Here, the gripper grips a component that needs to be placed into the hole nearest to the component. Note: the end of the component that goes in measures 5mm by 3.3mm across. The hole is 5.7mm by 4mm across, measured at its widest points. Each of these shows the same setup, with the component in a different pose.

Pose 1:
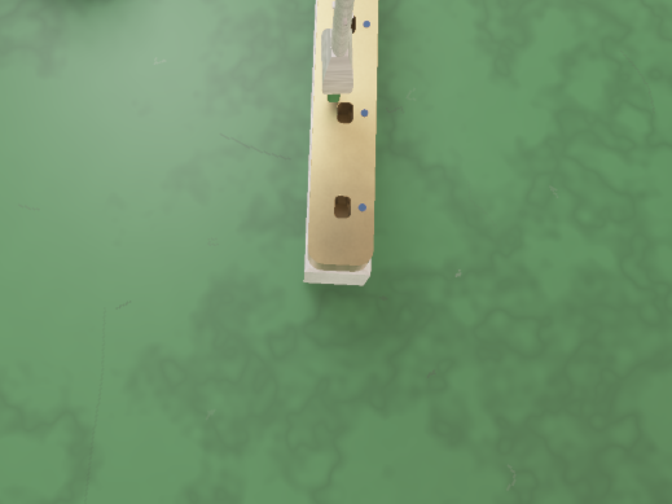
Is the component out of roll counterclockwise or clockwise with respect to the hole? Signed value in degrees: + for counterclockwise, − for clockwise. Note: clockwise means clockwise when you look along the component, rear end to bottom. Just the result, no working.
3
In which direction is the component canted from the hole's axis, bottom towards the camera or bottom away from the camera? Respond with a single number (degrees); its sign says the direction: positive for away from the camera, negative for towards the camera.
0
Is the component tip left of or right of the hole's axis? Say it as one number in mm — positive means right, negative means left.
-3.8
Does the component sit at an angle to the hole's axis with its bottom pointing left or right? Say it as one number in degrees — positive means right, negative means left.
0

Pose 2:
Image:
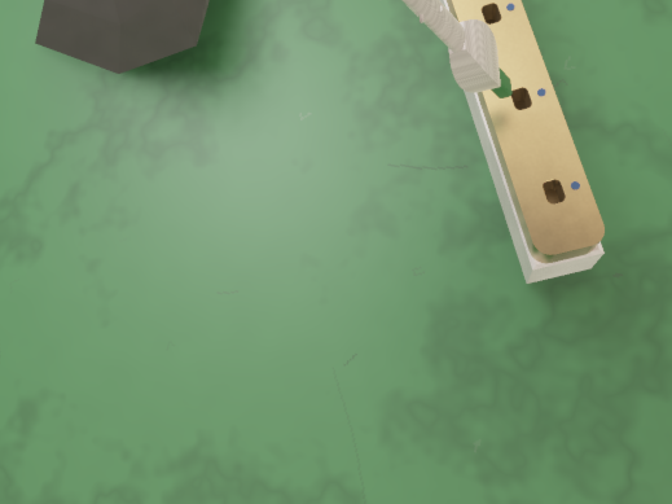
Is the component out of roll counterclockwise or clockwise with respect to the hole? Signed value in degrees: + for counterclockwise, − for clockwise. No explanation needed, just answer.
-12
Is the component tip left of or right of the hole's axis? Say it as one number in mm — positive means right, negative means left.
-4.1
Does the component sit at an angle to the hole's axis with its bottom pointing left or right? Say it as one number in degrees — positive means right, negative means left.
21

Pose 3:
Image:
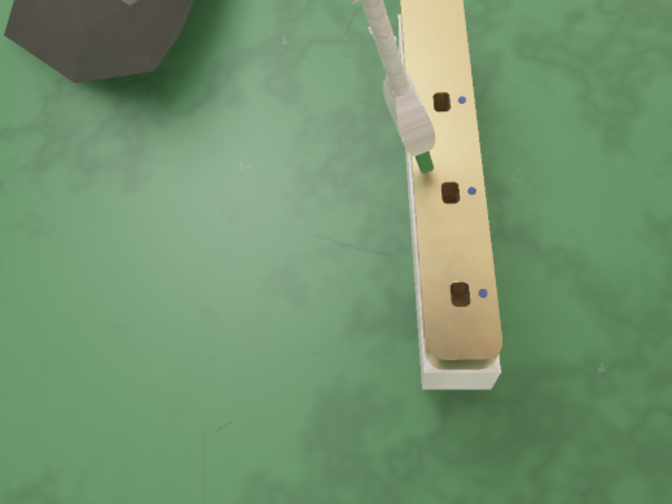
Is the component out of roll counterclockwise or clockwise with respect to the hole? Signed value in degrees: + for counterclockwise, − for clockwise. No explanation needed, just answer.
15
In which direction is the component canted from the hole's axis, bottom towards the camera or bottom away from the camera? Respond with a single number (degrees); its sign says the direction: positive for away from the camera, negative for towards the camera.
-9
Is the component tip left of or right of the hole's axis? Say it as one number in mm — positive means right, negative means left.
-6.3
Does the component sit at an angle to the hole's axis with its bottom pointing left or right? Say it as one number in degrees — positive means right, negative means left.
13

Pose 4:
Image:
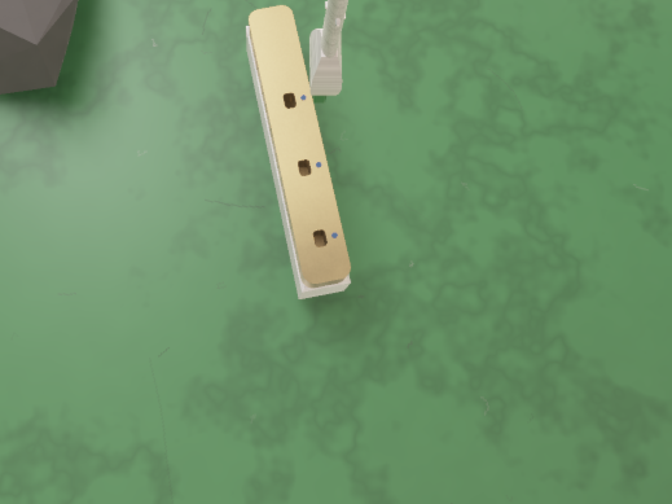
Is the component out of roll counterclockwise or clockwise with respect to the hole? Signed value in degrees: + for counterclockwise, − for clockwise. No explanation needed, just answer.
-11
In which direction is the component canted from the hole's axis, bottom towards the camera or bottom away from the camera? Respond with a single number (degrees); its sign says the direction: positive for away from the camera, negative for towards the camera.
0
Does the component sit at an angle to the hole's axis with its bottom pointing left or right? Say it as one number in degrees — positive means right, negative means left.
0

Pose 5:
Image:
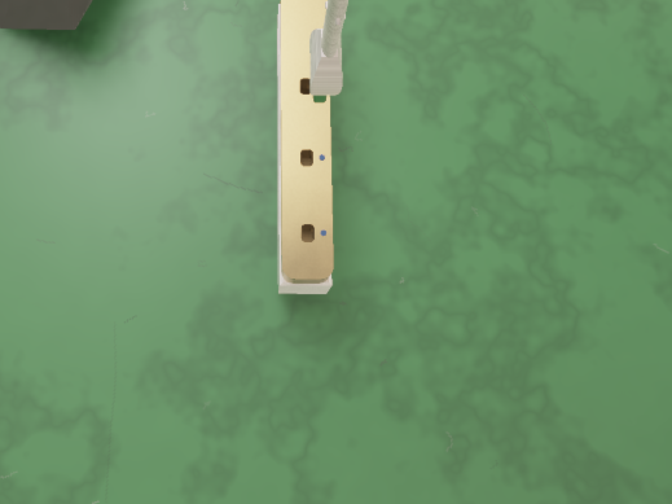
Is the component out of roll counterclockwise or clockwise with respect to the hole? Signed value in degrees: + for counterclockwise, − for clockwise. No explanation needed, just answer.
0
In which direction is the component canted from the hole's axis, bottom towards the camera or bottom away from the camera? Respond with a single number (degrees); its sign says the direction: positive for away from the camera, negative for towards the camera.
0
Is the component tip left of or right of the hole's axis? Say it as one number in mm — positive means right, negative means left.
0.0
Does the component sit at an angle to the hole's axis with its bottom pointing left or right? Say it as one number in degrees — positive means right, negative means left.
0
